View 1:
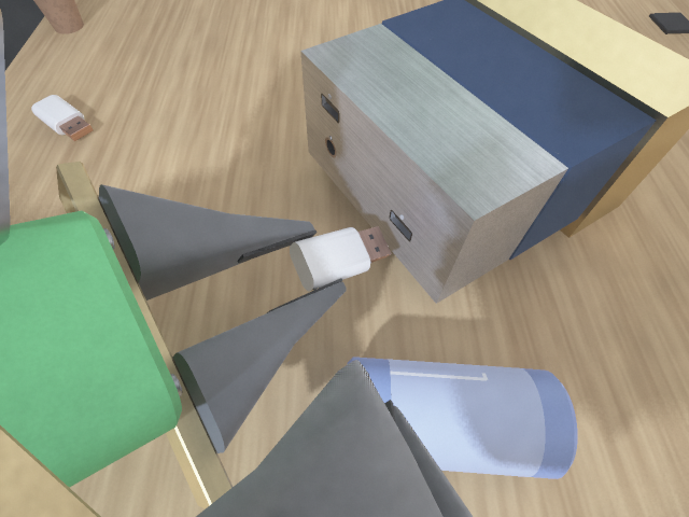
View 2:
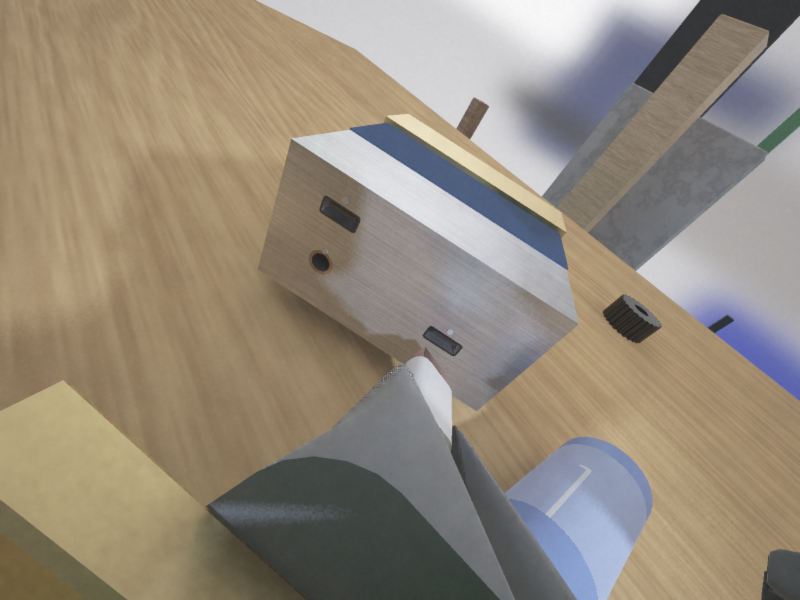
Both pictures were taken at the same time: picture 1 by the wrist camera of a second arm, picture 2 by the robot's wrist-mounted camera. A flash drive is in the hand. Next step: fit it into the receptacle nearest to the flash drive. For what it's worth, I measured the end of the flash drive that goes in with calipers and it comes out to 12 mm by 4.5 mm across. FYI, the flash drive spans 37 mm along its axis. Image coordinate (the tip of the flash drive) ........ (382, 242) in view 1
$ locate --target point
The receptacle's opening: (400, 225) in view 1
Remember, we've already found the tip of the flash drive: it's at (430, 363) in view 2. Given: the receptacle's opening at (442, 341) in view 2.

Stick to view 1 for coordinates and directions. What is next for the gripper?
Swing the flash drive's tail end 8 degrees down in the image and 17 degrees away from the camera, pivoting on its tip. Turn it 21 degrees counterclockwise, as seen from its tail end. Move the flash drive 0.23 cm up in the image and 0.41 cm toward the camera. Then guide it straight in.
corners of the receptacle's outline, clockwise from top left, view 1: (391, 210), (411, 232), (409, 240), (390, 218)
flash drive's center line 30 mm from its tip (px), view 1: (318, 261)
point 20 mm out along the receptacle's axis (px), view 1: (356, 248)
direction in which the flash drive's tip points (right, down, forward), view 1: [0.80, -0.26, 0.55]
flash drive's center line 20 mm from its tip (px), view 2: (426, 393)
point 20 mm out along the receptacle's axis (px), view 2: (428, 380)
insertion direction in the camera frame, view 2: [0.32, -0.49, 0.81]
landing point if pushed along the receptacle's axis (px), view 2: (435, 349)
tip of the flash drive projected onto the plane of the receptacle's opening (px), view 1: (399, 233)
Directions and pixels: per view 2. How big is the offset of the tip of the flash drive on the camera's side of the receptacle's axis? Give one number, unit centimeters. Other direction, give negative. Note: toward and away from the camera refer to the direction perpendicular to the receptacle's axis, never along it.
-0.45
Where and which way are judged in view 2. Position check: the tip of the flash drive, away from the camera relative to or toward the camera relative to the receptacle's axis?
away
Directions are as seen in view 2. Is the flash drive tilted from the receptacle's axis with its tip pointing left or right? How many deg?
left, 6 degrees
